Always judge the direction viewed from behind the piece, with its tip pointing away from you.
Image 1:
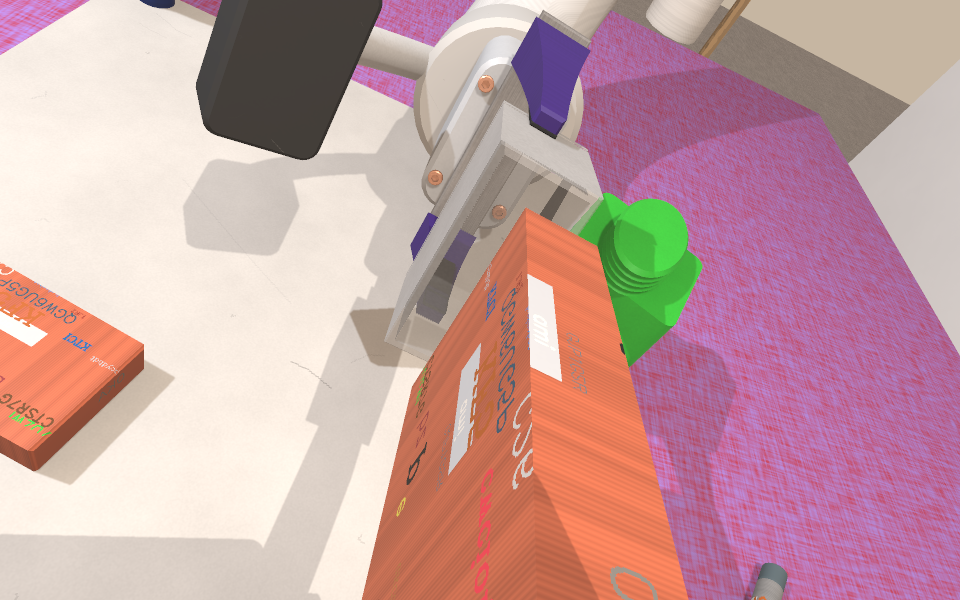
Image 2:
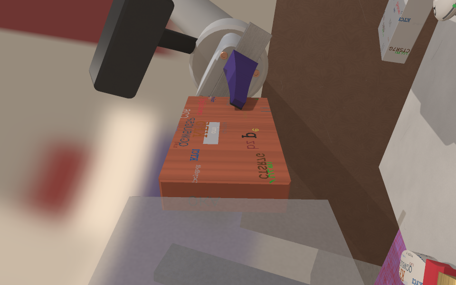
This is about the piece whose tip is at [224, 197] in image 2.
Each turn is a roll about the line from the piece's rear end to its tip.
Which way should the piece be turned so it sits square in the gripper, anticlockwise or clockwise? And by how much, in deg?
anticlockwise, 28°
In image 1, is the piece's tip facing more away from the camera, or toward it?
away
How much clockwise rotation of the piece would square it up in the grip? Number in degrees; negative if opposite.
-28
